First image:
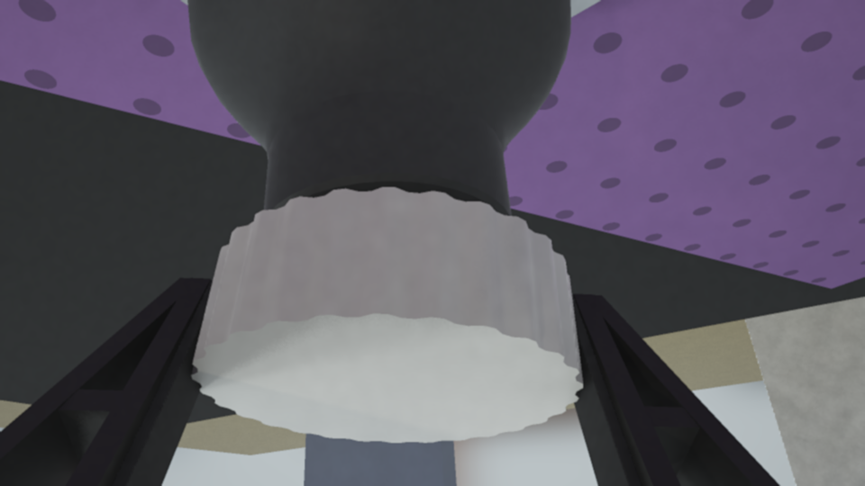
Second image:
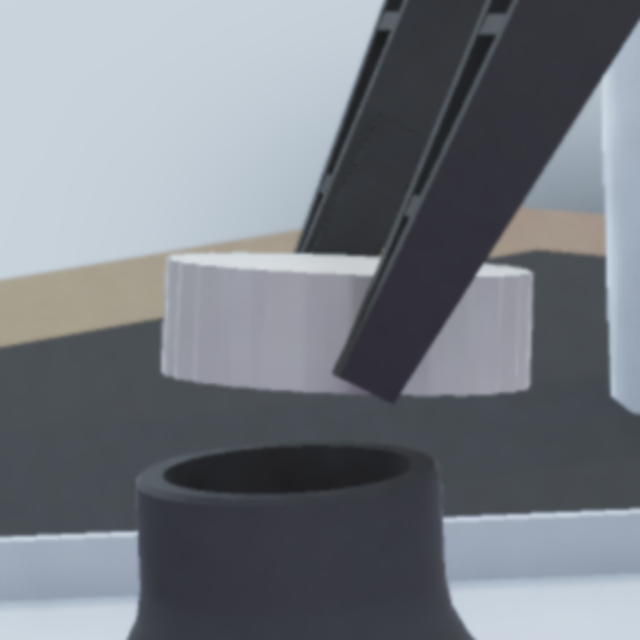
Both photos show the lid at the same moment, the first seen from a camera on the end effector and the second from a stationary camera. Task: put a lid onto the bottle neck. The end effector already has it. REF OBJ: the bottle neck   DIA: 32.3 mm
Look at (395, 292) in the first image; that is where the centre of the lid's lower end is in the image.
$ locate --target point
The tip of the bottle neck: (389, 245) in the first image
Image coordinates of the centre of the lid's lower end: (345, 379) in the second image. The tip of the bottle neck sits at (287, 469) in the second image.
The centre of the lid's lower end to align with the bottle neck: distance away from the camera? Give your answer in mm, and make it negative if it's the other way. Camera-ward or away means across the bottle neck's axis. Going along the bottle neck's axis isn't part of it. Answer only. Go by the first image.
6.4
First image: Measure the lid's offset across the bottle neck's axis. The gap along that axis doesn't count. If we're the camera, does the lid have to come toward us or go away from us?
away from us
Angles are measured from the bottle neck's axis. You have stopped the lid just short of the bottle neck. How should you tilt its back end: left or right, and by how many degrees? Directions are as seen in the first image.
Right, 4°
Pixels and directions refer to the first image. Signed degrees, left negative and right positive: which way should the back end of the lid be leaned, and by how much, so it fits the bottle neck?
+4°
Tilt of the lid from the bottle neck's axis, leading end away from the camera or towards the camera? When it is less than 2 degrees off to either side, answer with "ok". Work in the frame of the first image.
away
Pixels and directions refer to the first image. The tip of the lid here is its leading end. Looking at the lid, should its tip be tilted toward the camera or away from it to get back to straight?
toward
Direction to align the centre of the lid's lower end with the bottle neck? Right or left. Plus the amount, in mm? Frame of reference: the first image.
left, 0.6 mm
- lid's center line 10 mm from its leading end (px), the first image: (390, 377)
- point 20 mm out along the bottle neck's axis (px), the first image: (393, 401)
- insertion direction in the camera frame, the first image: [-0.05, -0.89, 0.45]
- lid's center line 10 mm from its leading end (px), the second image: (348, 283)
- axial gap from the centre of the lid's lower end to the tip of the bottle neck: 9.1 mm
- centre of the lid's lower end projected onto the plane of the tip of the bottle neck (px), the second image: (348, 465)
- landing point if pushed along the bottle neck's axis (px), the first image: (393, 221)
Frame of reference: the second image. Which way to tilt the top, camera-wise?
Toward the camera.
